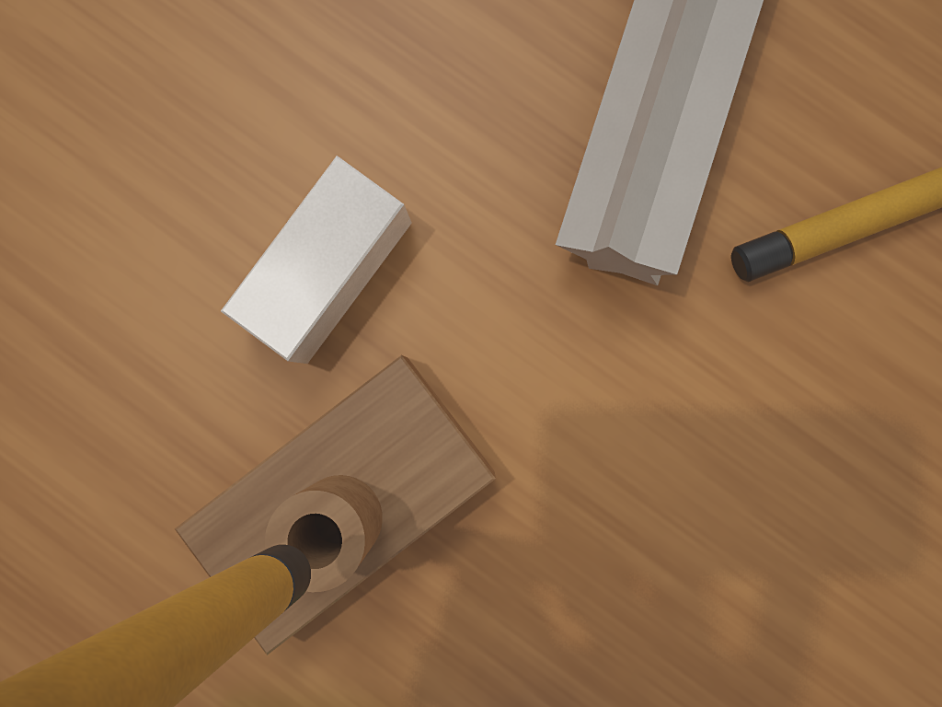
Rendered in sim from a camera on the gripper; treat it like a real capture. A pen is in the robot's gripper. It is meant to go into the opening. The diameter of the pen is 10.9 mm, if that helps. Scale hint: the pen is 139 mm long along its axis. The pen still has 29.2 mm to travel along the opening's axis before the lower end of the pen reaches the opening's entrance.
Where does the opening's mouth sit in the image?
(314,541)
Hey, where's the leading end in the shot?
(283,573)
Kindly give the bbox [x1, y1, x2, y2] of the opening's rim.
[287, 513, 342, 569]
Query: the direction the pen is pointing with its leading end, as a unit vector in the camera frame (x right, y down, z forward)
[0.01, 0.12, 0.99]
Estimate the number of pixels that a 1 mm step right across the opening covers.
4.4
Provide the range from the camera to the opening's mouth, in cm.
17.4 cm
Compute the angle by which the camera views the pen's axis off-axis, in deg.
17°
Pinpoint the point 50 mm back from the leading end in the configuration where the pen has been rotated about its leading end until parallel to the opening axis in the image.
(167,681)
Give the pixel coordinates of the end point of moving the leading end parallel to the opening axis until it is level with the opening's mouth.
(318,540)
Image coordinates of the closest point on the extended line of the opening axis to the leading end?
(279,574)
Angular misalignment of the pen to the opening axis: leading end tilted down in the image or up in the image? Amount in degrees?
down, 4°
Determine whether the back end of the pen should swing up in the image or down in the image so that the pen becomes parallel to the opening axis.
down
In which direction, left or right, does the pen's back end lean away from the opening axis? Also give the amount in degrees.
0°
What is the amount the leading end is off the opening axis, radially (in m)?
0.0008 m
